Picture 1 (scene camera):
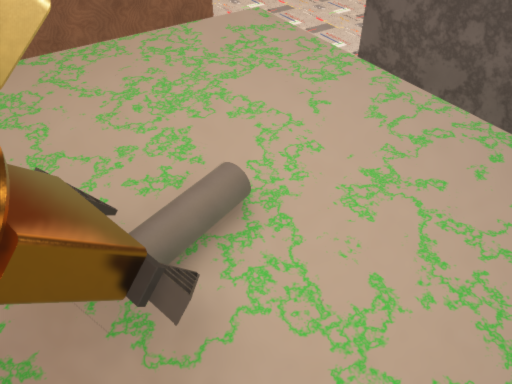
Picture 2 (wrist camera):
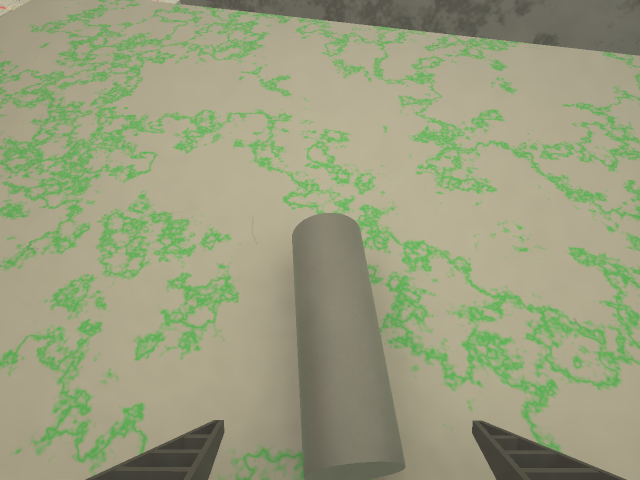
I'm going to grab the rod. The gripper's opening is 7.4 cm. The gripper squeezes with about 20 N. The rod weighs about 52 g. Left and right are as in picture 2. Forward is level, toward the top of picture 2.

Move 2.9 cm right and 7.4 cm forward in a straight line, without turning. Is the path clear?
No
